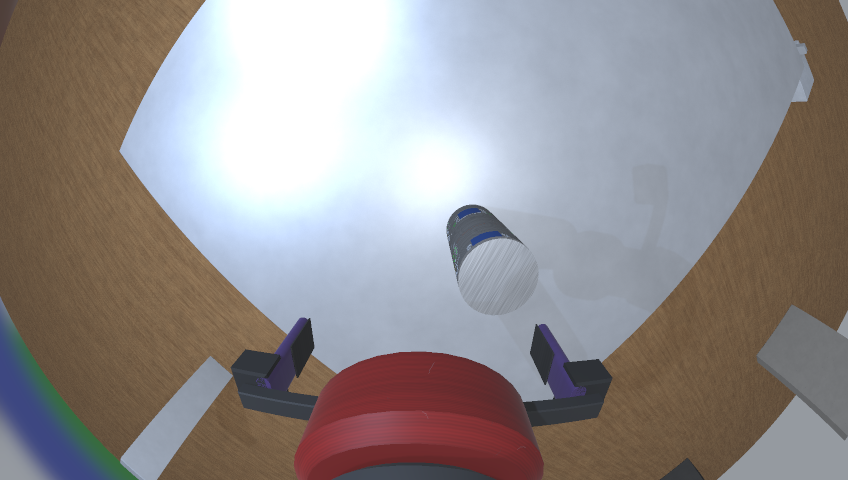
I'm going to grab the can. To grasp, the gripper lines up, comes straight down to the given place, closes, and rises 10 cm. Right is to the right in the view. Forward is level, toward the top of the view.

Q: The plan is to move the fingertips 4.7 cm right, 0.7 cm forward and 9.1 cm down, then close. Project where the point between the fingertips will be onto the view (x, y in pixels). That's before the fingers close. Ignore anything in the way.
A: (489, 262)

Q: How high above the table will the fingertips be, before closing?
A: 10.2 cm

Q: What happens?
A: It's held firmly, and lifts cleanly.
